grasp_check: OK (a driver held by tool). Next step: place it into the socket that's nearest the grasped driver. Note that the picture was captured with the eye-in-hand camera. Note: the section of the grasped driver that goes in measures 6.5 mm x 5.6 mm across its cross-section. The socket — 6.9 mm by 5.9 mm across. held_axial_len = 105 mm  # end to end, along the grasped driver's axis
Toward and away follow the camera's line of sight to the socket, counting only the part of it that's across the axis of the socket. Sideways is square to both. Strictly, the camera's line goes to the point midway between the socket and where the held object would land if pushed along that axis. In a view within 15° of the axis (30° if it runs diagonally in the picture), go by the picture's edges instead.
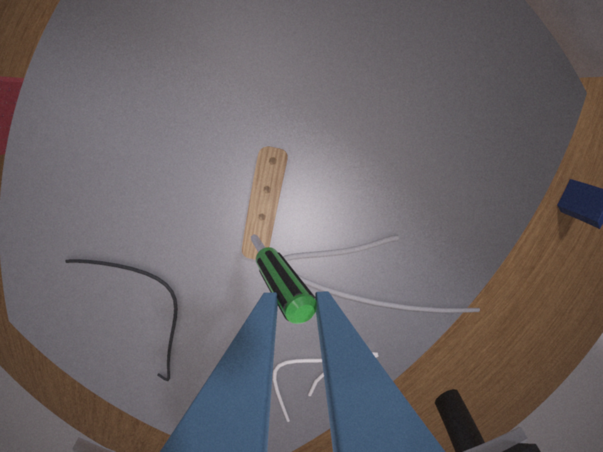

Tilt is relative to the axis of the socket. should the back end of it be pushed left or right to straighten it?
left

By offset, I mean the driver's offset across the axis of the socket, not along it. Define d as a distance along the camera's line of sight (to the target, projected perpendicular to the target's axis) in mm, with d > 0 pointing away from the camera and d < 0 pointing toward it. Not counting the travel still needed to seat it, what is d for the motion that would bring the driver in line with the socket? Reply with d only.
-3

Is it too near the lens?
No

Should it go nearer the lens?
Yes
